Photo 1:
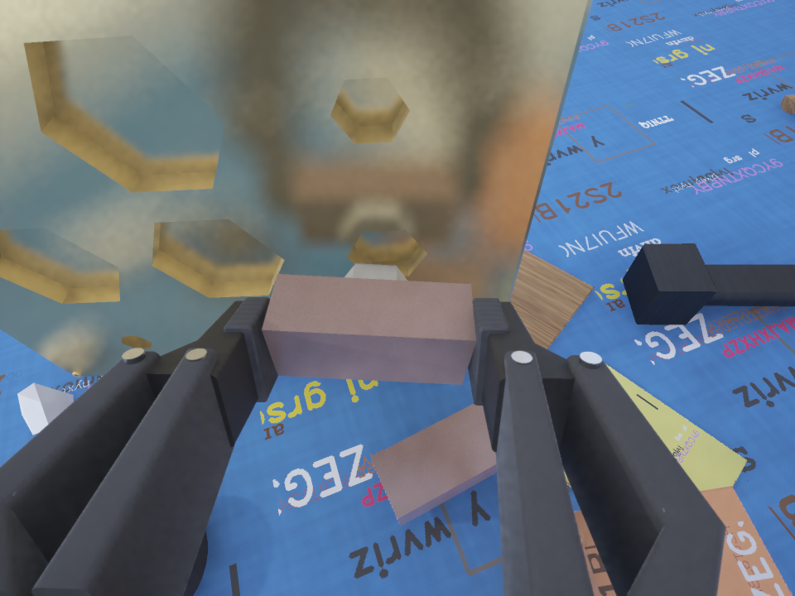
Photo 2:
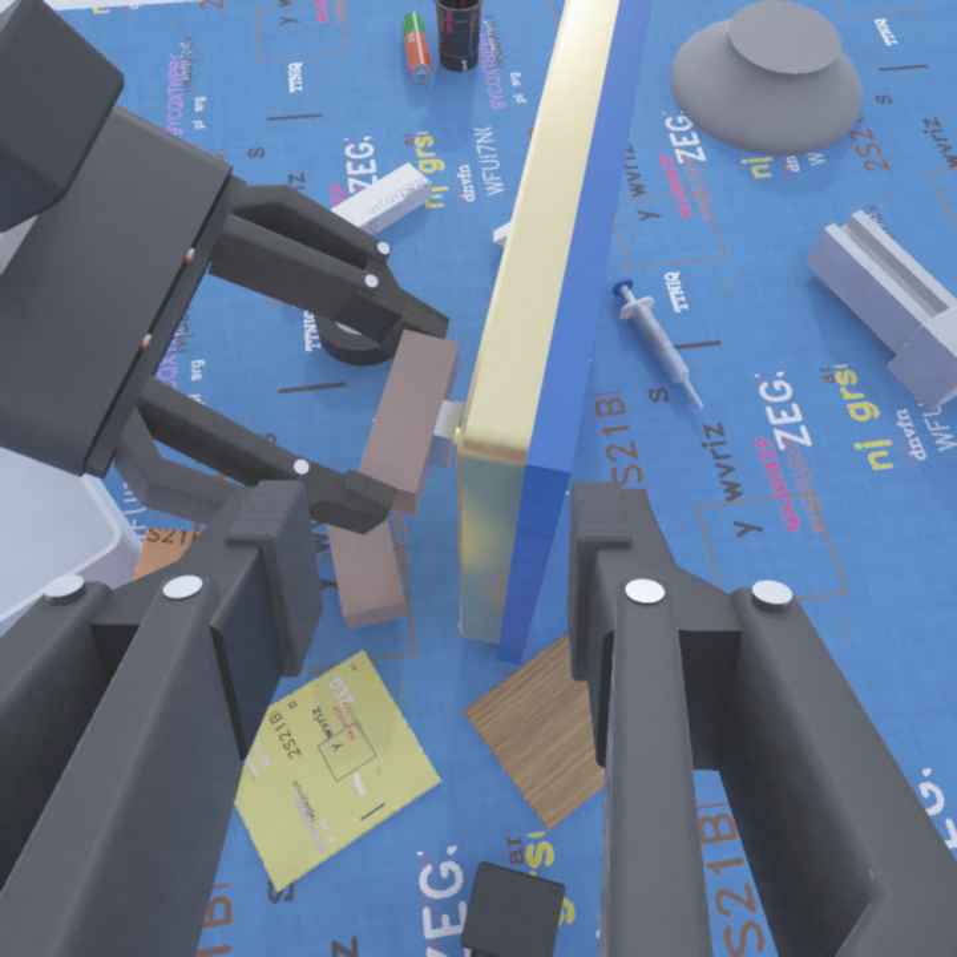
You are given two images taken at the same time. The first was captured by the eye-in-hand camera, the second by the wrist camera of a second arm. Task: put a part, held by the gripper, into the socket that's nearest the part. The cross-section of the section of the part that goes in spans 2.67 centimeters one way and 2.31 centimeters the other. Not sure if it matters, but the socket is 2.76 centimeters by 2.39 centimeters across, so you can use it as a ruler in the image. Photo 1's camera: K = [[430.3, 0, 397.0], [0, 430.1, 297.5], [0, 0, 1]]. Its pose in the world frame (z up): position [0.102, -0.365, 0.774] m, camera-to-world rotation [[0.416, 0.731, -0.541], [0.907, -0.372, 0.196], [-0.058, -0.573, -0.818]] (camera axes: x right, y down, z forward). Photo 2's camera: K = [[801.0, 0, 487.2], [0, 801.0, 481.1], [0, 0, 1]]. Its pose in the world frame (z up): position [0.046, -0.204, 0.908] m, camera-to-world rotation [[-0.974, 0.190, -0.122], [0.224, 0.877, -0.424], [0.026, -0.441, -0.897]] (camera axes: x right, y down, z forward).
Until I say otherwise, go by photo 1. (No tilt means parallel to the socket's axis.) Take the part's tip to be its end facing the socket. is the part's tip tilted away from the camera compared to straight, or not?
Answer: yes
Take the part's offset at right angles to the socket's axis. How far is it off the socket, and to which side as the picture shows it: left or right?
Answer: 4 mm to the left
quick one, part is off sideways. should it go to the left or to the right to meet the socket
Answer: to the right
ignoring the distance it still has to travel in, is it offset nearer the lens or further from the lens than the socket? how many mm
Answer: further from the lens, 4 mm
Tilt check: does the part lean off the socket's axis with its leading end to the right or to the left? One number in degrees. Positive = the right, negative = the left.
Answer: 2
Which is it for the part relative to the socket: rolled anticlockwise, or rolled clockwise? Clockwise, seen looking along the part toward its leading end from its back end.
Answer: clockwise
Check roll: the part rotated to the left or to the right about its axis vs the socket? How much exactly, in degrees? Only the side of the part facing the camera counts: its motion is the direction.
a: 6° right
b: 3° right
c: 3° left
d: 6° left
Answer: a
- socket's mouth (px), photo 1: (387, 255)
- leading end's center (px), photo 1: (375, 287)
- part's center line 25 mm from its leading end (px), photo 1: (370, 351)
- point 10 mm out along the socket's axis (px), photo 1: (386, 278)
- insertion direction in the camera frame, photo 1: [-0.01, -0.82, 0.57]
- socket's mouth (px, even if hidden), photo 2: (486, 446)
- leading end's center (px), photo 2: (458, 435)
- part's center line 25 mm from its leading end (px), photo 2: (390, 418)
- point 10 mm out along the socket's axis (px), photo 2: (457, 440)
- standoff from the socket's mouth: 11 mm
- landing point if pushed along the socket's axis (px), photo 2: (487, 441)
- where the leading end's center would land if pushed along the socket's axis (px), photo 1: (376, 262)
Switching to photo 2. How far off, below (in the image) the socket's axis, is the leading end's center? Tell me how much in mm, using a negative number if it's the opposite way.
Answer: -2
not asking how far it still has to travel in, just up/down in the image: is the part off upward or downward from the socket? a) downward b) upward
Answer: b
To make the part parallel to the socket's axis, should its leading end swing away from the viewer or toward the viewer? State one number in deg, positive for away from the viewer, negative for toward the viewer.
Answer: -3
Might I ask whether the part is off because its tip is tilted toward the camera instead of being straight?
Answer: No
